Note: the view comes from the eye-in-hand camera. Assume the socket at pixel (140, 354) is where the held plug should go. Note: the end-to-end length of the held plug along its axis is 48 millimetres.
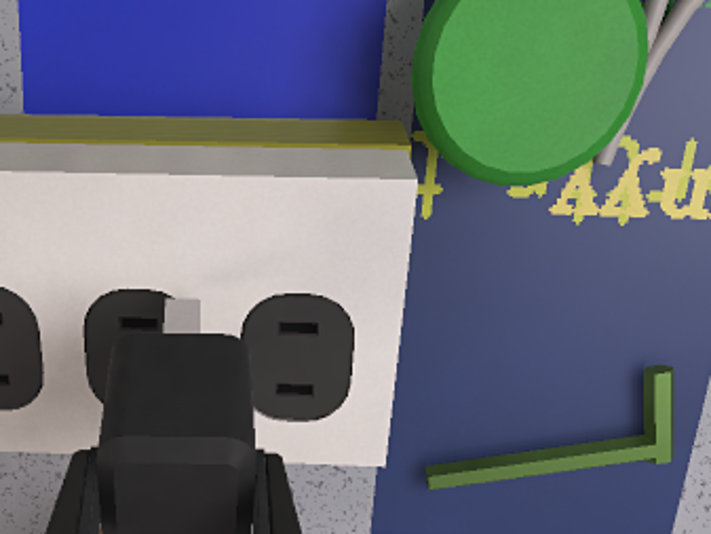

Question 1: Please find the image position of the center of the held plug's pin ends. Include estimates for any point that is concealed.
(183, 331)
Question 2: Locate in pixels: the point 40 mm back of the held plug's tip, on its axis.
(177, 473)
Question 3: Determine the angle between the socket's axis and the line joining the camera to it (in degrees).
26°
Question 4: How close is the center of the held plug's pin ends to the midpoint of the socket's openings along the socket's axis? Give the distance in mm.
3 mm
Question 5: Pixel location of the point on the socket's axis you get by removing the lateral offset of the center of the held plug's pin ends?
(137, 361)
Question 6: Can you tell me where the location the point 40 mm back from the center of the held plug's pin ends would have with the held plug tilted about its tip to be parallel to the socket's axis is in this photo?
(156, 438)
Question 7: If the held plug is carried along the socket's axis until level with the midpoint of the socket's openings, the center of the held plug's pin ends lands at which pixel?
(184, 325)
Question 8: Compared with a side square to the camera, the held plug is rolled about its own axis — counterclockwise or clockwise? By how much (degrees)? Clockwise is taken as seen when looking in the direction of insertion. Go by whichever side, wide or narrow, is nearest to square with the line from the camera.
counterclockwise, 2°
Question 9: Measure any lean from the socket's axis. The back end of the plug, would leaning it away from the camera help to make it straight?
No
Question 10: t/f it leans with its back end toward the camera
false
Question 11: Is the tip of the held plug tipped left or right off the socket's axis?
left
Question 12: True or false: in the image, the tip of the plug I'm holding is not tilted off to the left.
False
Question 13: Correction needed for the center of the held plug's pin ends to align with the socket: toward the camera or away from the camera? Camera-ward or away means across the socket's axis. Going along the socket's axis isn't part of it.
away
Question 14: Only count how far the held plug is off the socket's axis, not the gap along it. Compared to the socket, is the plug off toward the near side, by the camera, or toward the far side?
Toward the near side, 9 mm.
